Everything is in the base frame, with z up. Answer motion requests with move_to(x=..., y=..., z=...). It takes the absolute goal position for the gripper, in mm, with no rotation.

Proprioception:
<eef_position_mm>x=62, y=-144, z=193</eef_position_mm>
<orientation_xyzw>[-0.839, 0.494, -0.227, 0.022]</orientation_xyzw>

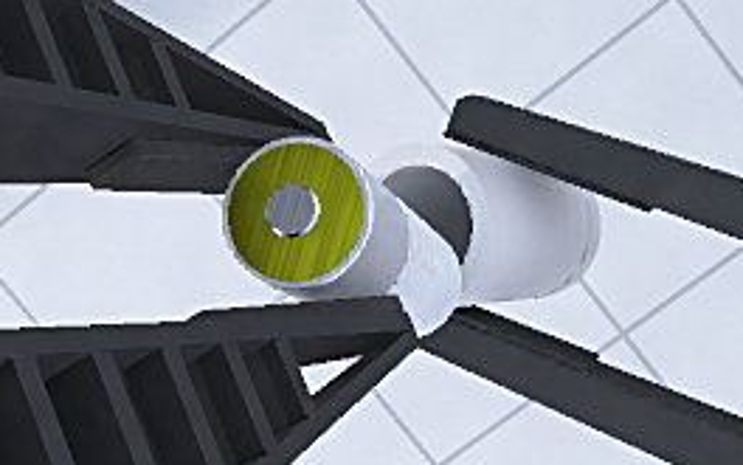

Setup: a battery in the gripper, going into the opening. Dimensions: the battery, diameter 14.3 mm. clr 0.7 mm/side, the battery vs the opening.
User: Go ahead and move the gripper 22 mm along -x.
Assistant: move_to(x=40, y=-144, z=193)
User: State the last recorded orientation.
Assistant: [-0.839, 0.494, -0.227, 0.022]
